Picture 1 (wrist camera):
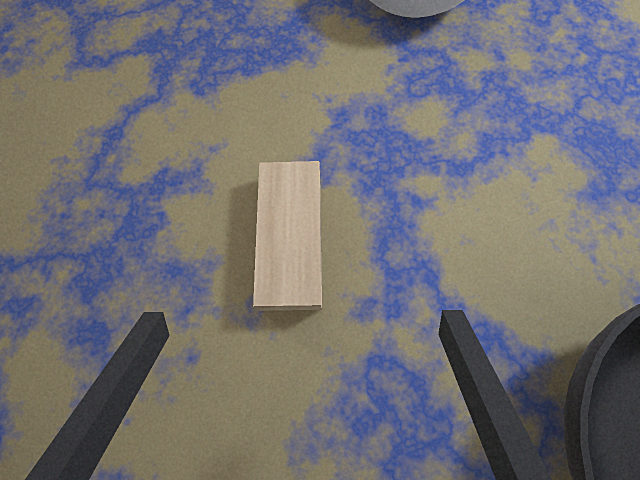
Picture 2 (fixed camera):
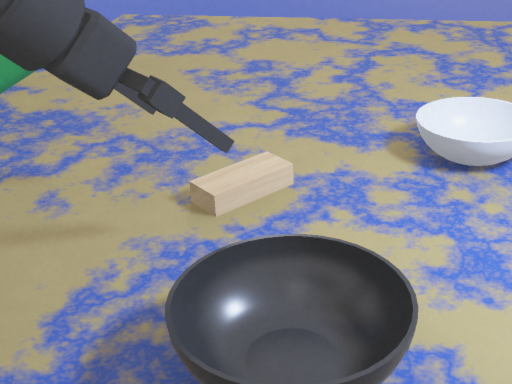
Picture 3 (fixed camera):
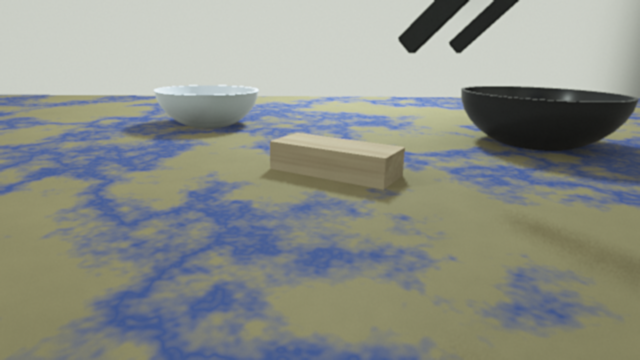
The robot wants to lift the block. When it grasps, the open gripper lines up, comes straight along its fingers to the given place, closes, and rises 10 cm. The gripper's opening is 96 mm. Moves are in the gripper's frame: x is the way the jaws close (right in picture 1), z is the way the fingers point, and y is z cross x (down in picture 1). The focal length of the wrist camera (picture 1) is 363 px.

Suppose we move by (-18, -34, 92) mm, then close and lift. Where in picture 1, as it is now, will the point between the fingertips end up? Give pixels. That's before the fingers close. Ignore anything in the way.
(277, 159)

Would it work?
No

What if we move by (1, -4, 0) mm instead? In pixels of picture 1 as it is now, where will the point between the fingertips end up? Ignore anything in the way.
(303, 312)

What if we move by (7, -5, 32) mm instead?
(323, 262)

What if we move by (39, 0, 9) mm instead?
(408, 303)

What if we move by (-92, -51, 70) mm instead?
(109, 137)

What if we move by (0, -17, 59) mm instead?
(307, 211)

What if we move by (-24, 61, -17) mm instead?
(245, 473)

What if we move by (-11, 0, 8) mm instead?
(273, 307)
